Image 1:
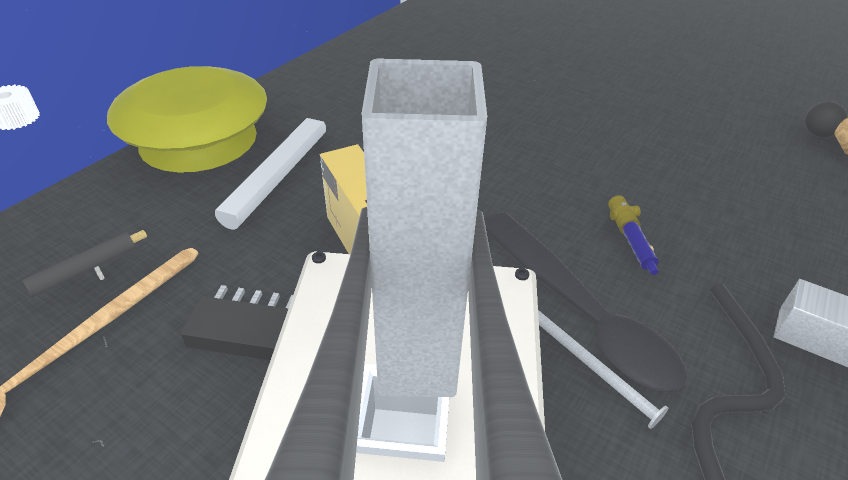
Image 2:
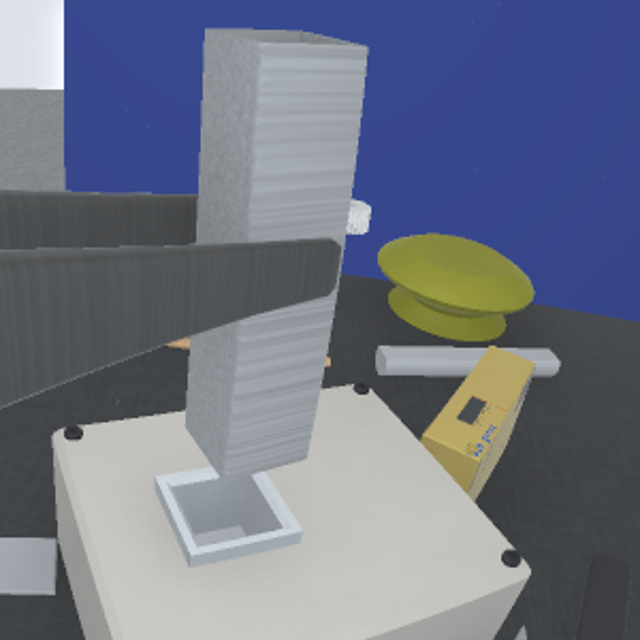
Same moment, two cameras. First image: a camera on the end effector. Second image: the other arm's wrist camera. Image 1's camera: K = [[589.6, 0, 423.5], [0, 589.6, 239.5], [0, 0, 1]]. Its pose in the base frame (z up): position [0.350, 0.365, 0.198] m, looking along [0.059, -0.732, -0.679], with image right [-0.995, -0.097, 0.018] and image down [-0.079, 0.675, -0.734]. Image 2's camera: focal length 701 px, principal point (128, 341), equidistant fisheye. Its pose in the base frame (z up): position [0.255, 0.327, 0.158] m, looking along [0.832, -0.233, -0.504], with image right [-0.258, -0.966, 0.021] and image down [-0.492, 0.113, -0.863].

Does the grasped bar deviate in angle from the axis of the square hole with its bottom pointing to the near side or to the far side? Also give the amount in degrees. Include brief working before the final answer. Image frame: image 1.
Bottom at (418, 363)
50 mm back along its center line: (421, 222)
If it were straight, that would be at (420, 219)
The difference has a component of 2.7 px to the near side
At about 3.18 px/mm, that's 2.7 / 3.18 = 0.8 mm
Its top leans asin(0.8 / 50) = 1° that way, so its bottom points to the far side
Final answer: far side, 1°

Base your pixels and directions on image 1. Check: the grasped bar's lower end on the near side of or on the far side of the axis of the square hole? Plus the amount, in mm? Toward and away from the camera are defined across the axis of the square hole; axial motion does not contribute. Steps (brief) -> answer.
Image 1: bottom at (418, 363), square hole at (401, 406)
Image 2: bottom at (245, 440), square hole at (226, 503)
Let g be the gap along the axis, d the offset away from image 1's camera, and s the offset to the right in image 1
s ≈ 4.4 mm
In image 1 it looks 10.9 mm out along the axis: 0.52 g + 0.85 d - 0.02 s = 10.9
In image 2 it looks 1.9 mm across the axis (right is positive): 0.83 d + 0.55 s = 1.9
Solving: g = 22.2 mm, d = -0.6 mm
Final answer: near side, 0.6 mm

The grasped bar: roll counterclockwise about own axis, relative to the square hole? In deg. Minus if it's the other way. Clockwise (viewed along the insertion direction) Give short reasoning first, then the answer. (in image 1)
Across its bottom, its midline runs from (380, 362) to (455, 363)
Matched to the square hole, that would run from (380, 359) to (455, 366)
So it's rolled about 5° counterclockwise
Final answer: 5

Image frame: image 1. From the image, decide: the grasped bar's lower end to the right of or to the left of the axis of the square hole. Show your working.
Bottom at (418, 363), square hole at (401, 406)
Gap along the axis ≈ 22.1 mm
Pushed straight in, it lands at (417, 408)
Its miss has a component of 15.3 px right
Scale that way ≈ 3.45 px/mm
Offset = 15.3 / 3.45 = 4.4 mm
Final answer: right
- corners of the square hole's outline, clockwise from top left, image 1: (372, 373), (439, 379), (433, 442), (361, 435)
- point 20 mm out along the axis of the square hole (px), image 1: (401, 365)
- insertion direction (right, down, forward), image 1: [-0.02, 0.73, 0.68]
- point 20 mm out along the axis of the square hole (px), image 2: (236, 436)
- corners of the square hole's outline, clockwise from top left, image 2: (172, 482), (250, 468), (284, 524), (200, 542)
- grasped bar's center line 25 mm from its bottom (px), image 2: (258, 337)
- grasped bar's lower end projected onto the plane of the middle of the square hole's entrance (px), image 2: (233, 516)

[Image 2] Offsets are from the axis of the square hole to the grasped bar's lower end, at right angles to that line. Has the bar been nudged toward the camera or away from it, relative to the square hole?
Toward it

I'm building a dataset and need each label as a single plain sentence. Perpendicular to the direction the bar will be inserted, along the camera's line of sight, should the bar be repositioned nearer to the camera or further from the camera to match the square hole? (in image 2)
It should be repositioned further from the camera.

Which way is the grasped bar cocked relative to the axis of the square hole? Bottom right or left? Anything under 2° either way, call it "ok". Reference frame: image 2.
ok
